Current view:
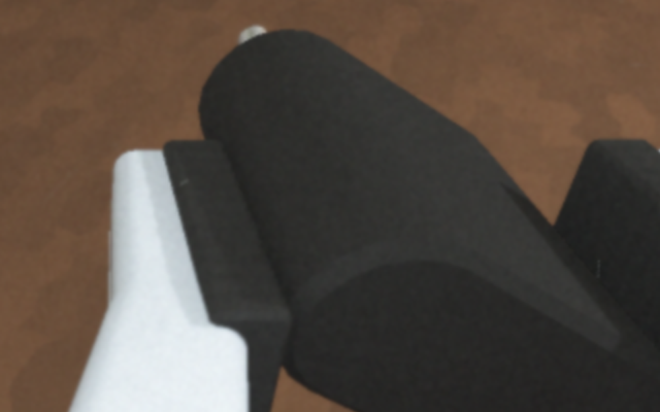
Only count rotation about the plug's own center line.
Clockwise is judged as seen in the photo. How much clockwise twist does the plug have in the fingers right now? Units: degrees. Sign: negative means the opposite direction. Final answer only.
+31
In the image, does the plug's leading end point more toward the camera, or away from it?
away
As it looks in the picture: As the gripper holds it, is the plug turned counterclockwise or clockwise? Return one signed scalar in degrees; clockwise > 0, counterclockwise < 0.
+31
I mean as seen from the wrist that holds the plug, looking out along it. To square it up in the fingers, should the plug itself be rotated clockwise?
no
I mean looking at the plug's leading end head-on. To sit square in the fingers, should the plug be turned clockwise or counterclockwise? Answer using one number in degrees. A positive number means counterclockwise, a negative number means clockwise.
-31
